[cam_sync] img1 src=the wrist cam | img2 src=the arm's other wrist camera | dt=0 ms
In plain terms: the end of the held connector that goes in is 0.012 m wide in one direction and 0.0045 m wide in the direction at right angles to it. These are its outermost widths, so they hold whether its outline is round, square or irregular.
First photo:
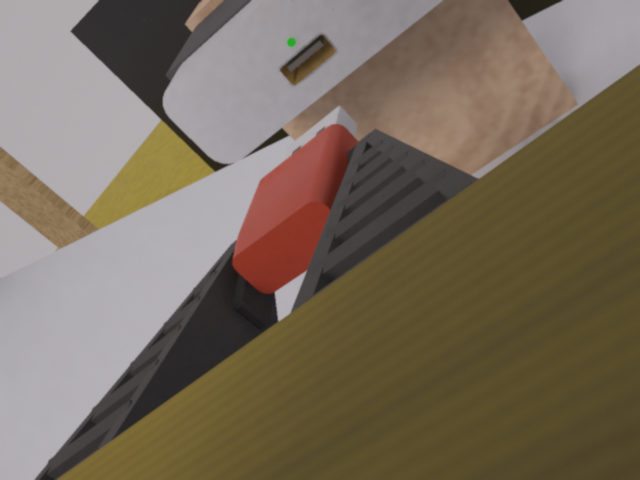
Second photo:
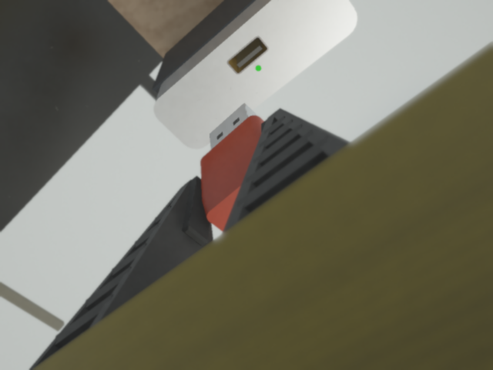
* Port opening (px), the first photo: (307, 60)
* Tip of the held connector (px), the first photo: (322, 135)
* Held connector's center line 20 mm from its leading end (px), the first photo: (305, 196)
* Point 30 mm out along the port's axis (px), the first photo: (299, 115)
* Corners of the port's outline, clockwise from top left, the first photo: (278, 69), (321, 33), (337, 51), (294, 86)
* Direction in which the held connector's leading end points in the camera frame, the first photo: [0.12, -0.56, 0.82]
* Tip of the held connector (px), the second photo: (232, 124)
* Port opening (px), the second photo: (247, 55)
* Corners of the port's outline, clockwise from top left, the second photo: (227, 62), (257, 36), (268, 48), (237, 73)
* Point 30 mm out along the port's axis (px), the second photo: (250, 92)
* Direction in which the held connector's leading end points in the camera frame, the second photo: [-0.10, -0.55, 0.83]
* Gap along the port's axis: 43.9 mm
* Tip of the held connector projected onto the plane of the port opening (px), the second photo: (233, 63)
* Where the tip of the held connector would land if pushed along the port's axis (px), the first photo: (328, 49)

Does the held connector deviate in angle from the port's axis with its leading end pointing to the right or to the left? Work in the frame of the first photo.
Right

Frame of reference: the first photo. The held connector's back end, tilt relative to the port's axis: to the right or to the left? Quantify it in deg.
5 degrees left

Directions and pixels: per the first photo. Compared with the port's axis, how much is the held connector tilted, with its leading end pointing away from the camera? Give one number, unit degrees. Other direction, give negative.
-1

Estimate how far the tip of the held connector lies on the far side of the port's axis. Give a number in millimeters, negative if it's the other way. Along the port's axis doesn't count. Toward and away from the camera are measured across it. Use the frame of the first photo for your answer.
-3.0

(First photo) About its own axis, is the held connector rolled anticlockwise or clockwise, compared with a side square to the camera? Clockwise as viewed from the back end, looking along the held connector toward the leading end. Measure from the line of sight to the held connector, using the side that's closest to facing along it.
Clockwise

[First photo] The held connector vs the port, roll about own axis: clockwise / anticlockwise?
Anticlockwise

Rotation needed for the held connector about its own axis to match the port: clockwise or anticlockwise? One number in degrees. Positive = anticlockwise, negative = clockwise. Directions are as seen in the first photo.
-2

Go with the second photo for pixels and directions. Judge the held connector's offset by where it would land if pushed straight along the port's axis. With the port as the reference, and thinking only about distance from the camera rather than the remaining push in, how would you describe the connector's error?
Further from the camera than the target

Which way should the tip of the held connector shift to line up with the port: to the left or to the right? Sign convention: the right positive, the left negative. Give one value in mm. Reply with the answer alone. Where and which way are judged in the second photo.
4.7

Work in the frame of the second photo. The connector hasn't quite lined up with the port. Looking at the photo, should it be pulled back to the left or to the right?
It should be pulled back to the right.
